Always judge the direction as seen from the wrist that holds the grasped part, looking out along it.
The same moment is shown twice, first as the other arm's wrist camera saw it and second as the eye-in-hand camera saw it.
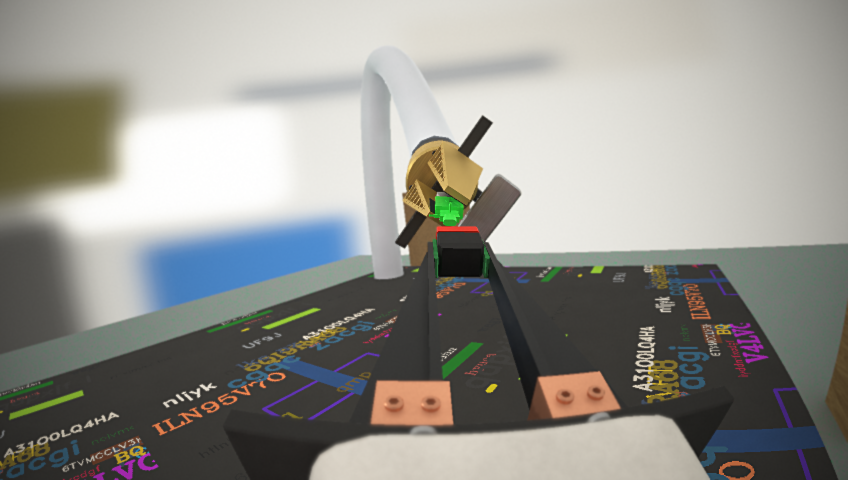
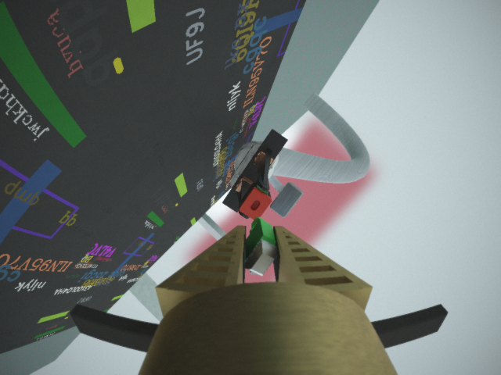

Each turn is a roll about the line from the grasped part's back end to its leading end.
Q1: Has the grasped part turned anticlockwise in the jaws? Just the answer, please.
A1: no
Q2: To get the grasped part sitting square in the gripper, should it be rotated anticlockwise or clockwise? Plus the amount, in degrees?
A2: 30.5 degrees anticlockwise
